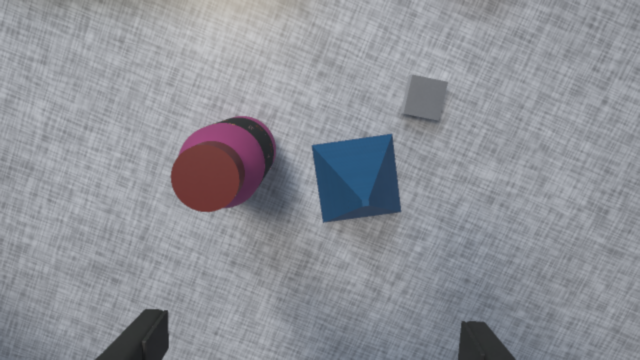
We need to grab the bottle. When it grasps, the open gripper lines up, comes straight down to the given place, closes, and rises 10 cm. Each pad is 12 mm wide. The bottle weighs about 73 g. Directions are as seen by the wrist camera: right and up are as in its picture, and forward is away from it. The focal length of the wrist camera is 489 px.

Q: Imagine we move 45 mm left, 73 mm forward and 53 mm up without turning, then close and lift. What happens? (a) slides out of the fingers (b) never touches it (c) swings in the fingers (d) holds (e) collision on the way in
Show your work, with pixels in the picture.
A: Open fingertips: (119, 160) and (313, 167)
Their height above the table: 75 mm
Way in: clear.
The fingers overlap it by 21 mm from their tips.
Width at the pads: 31 mm
Once gripped, the pads press on it about 25° from head-on.
Weight: about 73 g
Center of mass: (229, 159), 3 mm horizontally from the middle of where it's gripped
The pads can hold that.
Answer: d

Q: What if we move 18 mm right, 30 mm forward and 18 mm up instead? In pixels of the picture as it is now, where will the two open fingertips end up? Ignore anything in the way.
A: (243, 254) and (485, 263)
